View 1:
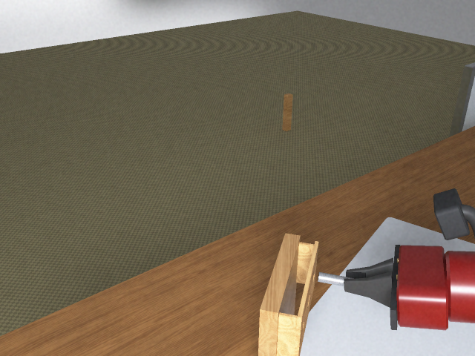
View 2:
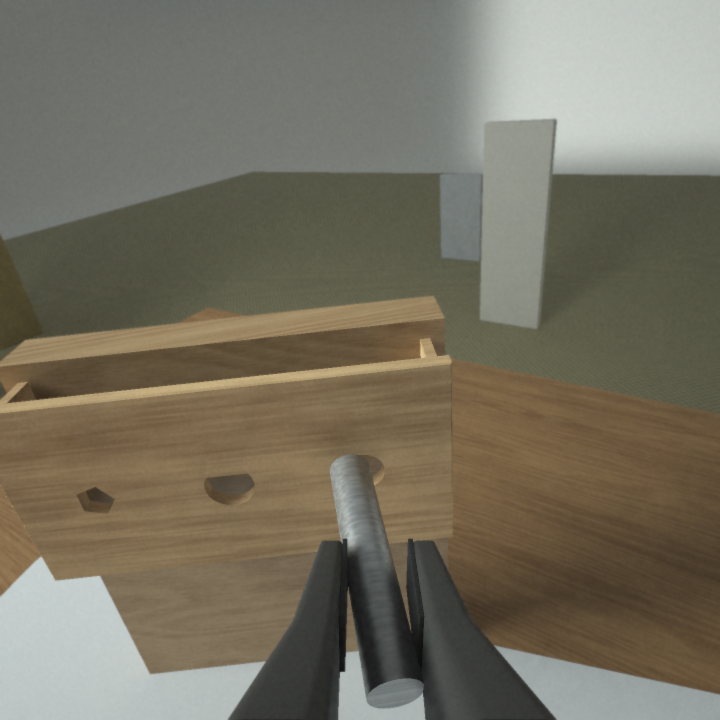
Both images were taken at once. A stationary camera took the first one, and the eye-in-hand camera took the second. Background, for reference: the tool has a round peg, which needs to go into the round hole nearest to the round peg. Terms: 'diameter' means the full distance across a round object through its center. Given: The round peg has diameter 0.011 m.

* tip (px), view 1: (318, 276)
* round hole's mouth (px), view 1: (313, 278)
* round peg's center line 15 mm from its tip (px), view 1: (331, 279)
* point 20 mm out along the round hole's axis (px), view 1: (331, 281)
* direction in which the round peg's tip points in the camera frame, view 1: [-0.98, -0.17, 0.10]
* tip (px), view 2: (349, 468)
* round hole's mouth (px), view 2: (363, 471)
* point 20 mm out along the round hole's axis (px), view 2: (368, 524)
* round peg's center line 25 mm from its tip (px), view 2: (365, 545)
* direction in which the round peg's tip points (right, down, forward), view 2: [-0.16, -0.55, 0.82]
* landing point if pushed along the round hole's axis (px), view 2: (348, 456)
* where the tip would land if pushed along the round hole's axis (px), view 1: (313, 275)
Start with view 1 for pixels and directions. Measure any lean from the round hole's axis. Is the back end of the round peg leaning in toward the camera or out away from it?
away
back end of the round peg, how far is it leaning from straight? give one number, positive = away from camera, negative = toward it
+8.0°
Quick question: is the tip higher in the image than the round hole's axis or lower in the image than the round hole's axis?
higher
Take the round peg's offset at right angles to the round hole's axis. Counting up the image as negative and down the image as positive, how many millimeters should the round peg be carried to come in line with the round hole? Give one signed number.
+2.7 mm
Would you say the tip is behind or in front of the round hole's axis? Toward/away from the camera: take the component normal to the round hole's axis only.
in front
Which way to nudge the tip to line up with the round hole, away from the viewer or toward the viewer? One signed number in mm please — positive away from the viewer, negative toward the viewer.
6.7
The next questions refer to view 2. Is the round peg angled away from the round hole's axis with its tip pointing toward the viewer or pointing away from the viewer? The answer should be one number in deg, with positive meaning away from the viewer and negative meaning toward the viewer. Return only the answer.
-5.2
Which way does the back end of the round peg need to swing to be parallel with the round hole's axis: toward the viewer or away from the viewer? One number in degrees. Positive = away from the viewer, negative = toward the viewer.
-5.2
